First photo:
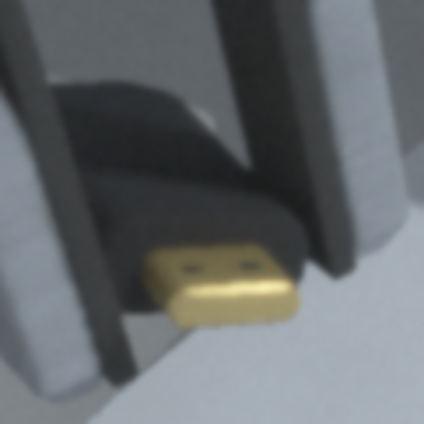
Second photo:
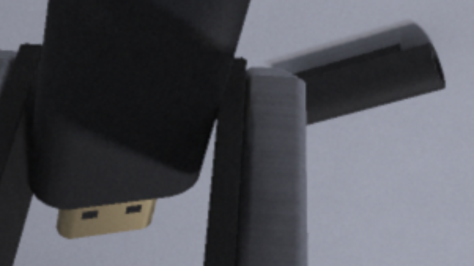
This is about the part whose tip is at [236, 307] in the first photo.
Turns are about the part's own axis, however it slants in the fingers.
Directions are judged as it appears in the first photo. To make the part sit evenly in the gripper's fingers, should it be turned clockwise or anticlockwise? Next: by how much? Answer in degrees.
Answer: Anticlockwise, 19°
